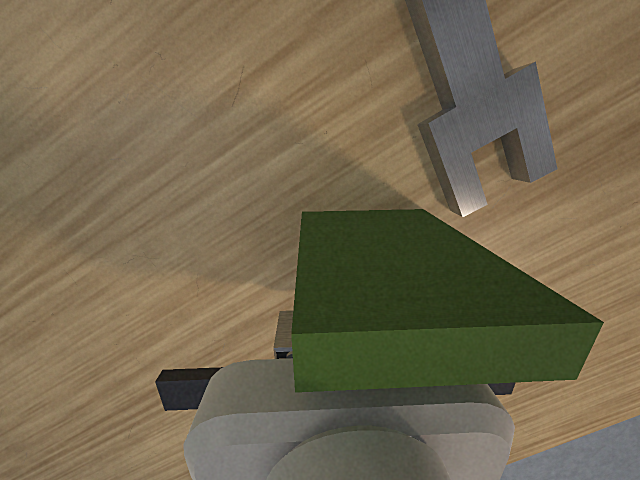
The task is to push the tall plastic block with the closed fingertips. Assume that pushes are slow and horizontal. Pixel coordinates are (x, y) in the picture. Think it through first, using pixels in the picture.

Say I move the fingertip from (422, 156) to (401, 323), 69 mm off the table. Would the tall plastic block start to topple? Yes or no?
Center of mass: (385, 262)
The push is 69 mm up, and the edge of the base is 9 mm past the center of mass.
Tipping takes table friction over about 0.1, and most tables have more.
Answer: Yes
